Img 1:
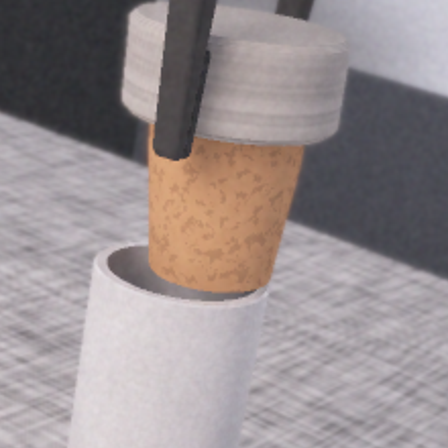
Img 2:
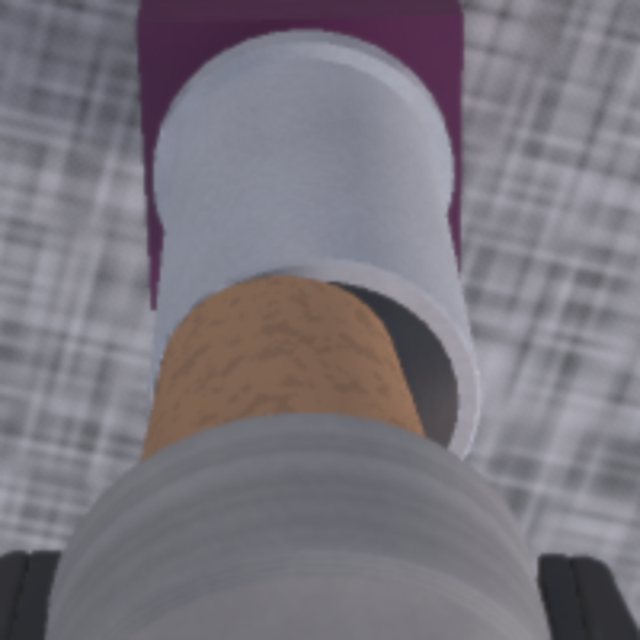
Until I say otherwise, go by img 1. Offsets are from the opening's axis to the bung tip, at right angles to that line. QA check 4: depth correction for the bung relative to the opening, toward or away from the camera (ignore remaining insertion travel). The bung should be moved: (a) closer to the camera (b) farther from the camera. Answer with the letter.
a
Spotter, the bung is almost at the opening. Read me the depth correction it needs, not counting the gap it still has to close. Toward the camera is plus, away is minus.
+1.9 mm
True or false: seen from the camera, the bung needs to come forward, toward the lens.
True
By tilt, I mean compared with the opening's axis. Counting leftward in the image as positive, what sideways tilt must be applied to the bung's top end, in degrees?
-2°
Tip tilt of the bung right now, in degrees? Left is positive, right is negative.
-2°
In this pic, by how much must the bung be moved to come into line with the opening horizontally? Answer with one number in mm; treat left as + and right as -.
+4.6 mm
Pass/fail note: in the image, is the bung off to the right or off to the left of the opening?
Off to the right
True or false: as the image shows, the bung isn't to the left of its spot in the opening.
True
